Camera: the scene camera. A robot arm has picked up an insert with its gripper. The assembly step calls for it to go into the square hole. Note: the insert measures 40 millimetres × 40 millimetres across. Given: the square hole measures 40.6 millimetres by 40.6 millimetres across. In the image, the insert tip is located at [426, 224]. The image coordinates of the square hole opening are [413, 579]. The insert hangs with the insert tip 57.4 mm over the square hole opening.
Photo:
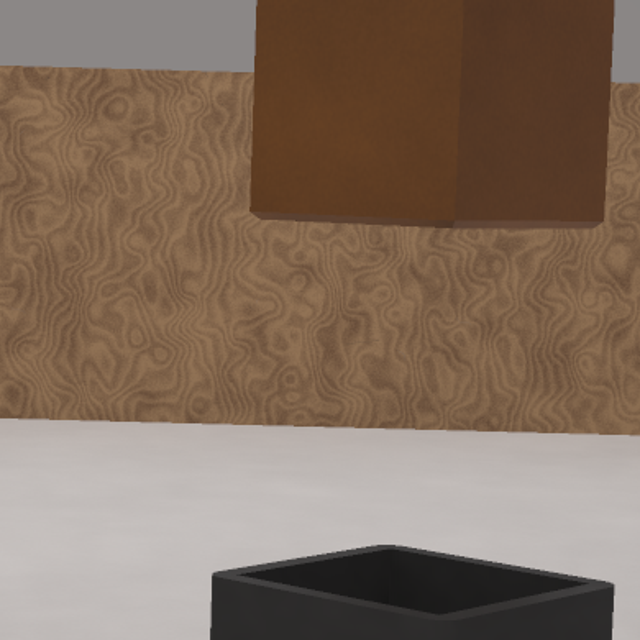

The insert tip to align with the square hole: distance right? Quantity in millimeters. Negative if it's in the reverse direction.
0.2
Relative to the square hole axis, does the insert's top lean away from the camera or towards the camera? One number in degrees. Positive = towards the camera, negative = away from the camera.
0.0
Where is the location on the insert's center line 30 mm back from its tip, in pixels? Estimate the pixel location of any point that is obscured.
[434, 33]
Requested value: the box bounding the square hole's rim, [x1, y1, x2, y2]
[236, 548, 589, 615]
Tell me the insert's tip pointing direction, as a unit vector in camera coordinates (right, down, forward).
[-0.03, 0.99, 0.10]
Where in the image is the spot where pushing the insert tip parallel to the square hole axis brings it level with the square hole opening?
[412, 579]
